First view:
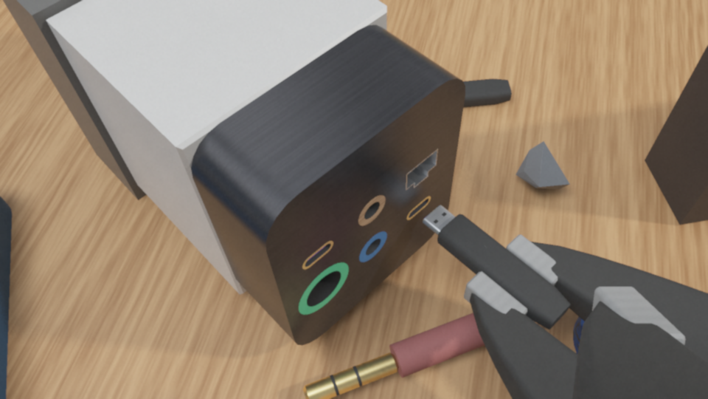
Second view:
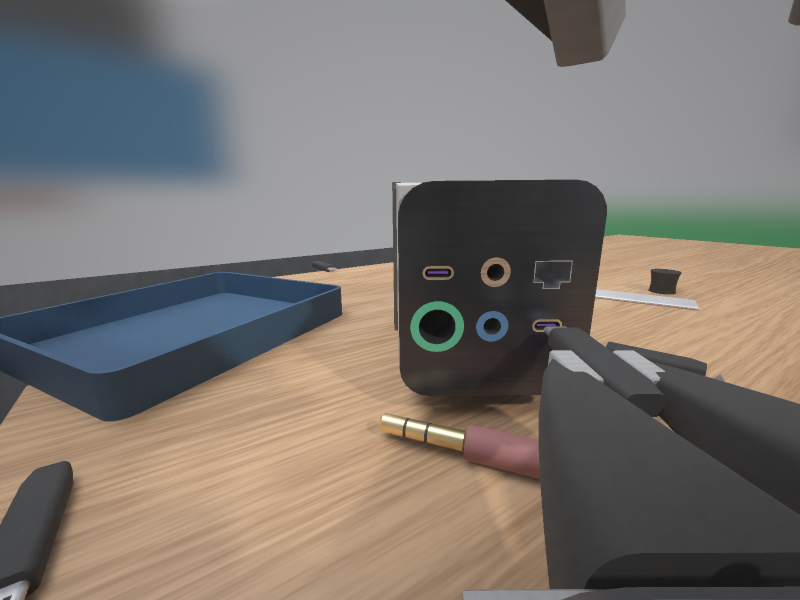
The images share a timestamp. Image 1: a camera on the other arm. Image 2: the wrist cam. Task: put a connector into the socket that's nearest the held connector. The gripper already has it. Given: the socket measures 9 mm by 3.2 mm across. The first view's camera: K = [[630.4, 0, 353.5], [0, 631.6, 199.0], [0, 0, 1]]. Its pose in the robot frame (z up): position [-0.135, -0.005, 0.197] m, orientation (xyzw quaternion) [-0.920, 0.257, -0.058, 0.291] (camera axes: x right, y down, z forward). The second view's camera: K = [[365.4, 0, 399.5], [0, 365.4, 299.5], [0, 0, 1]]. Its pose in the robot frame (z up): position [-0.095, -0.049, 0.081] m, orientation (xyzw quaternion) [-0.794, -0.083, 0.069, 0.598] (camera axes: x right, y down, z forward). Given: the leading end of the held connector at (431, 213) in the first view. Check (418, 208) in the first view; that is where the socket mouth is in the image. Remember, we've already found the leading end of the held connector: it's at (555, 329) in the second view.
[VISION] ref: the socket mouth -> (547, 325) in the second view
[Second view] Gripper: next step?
Move the connector 1.2 mm left. Then slide it straight in.
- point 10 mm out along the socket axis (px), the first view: (443, 227)
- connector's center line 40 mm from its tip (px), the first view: (539, 300)
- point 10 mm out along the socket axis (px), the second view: (559, 336)
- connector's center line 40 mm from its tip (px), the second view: (626, 389)
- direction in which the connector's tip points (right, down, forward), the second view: [-0.01, -0.27, 0.96]
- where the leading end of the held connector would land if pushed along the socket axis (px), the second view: (550, 325)
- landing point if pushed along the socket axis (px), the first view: (421, 205)
